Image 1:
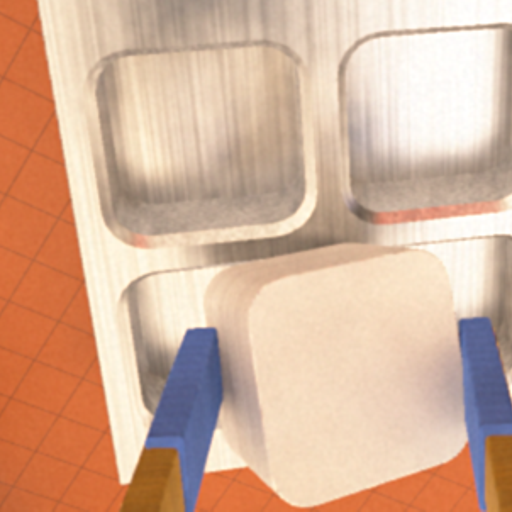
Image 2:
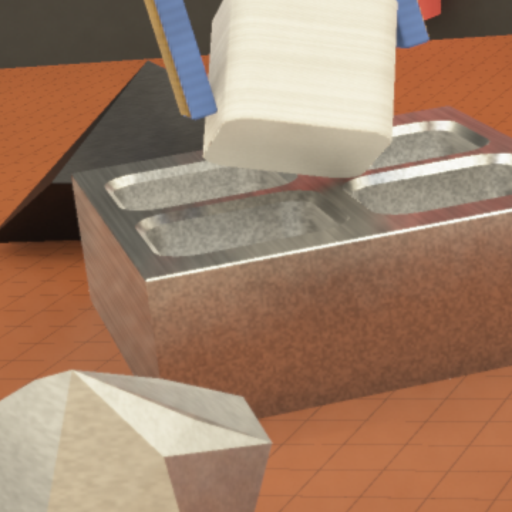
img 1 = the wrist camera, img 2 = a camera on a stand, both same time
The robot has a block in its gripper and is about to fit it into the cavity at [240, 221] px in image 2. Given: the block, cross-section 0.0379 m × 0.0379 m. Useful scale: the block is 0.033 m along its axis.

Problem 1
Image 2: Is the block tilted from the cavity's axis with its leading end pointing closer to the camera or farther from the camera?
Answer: closer
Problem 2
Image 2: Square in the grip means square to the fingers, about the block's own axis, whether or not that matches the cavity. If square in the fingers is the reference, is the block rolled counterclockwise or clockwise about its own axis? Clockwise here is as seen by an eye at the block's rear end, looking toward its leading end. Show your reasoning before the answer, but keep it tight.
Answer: Across its leading end, its midline runs from (212, 140) to (377, 158)
Square in the fingers, that would run from (211, 143) to (379, 155)
So it's rolled about 8° counterclockwise
Answer: counterclockwise
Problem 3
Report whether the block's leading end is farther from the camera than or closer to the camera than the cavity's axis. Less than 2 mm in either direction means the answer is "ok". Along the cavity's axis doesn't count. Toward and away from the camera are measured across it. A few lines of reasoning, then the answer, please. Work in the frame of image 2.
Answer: Image 2: leading end at (295, 149), cavity at (240, 221)
Image 1: leading end at (303, 346), cavity at (226, 349)
Let g be the gap along the axis, d the offset away from image 2's camera, and s the offset to the right in image 2
s ≈ 14.4 mm
In image 2 it looks 14.1 mm out along the axis: 0.97 g + 0.23 d = 14.1
In image 1 it looks 0.4 mm out along the axis: 0.6 g - 0.8 d + 0.09 s = 0.4
Solving: g = 12.1 mm, d = 10.2 mm
Answer: farther
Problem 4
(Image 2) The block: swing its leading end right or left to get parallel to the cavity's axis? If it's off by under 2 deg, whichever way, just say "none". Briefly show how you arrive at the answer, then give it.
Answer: Leading end at (295, 149)
30 mm back along its center line: (302, 24)
If it were straight, that would be at (277, 18)
The difference has a component of 25.3 px right
At about 4.45 px/mm, that's 25.3 / 4.45 = 5.7 mm
Its rear end leans asin(5.7 / 30) = 11° that way, so its leading end points left
Answer: right
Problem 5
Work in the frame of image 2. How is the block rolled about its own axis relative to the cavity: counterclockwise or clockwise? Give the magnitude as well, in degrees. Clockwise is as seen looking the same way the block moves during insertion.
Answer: 0 deg
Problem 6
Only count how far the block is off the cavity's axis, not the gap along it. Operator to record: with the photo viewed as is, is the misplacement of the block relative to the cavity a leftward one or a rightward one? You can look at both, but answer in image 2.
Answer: Rightward
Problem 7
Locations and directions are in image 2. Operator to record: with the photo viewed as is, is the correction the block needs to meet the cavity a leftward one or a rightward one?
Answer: Leftward
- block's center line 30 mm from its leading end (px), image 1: (359, 370)
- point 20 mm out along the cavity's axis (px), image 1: (227, 412)
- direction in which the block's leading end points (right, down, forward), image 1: [-0.41, 0.11, 0.91]
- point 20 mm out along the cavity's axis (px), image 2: (227, 133)
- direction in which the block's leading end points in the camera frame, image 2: [-0.04, 0.94, -0.33]
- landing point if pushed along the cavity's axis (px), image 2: (302, 201)
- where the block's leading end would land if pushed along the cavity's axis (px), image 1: (298, 311)
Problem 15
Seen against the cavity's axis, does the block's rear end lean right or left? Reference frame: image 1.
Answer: right
